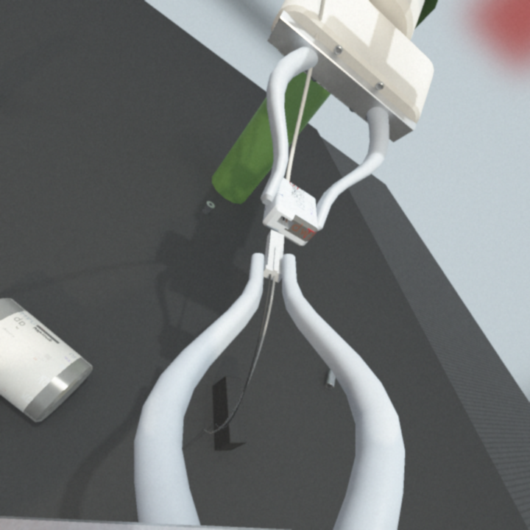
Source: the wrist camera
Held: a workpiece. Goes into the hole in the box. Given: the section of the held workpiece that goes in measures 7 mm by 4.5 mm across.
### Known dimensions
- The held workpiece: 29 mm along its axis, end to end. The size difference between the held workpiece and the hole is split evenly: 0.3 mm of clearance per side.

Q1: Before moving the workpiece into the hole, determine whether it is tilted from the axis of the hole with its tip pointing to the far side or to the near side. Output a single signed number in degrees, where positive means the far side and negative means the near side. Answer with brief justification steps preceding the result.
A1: If it were straight, the workpiece would be seen about 36° from end-on
It's seen about 36° from end-on
Its tail end leans 36 - 36 = 0°
Final answer: 0
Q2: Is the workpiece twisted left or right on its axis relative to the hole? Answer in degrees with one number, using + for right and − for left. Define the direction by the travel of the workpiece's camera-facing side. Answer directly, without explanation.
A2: -8
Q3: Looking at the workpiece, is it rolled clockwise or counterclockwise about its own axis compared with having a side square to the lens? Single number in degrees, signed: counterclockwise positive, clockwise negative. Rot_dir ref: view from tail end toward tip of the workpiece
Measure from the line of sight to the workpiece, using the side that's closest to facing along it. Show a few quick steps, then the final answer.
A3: Across its tip, its midline runs from (269, 232) to (281, 238)
Square to the camera, that would run from (268, 234) to (282, 235)
So it's rolled about 23° clockwise
Final answer: -23
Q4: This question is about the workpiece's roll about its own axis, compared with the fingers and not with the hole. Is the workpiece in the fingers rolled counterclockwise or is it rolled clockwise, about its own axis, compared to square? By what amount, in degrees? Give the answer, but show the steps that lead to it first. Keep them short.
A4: Across its tip, its midline runs from (269, 232) to (281, 238)
Square in the fingers, that would run from (268, 235) to (282, 235)
So it's rolled about 25° clockwise
Final answer: Clockwise, 25 degrees
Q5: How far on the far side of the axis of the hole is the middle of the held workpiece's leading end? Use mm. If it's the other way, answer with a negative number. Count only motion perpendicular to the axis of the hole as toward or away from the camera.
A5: 0.3
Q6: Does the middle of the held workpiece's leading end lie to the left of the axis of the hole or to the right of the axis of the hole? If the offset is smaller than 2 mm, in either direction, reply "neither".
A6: Left
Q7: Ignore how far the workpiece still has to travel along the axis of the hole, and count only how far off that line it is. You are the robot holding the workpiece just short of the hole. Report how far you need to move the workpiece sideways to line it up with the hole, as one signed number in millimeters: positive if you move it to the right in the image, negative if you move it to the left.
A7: +4.3 mm
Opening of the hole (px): (284, 222)
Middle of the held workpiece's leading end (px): (275, 235)
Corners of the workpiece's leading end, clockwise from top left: (271, 229), (284, 234), (279, 241), (267, 235)
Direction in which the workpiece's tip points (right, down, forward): [0.07, -0.66, 0.75]
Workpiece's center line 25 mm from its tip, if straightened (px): (272, 269)
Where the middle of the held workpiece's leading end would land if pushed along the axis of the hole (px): (276, 222)
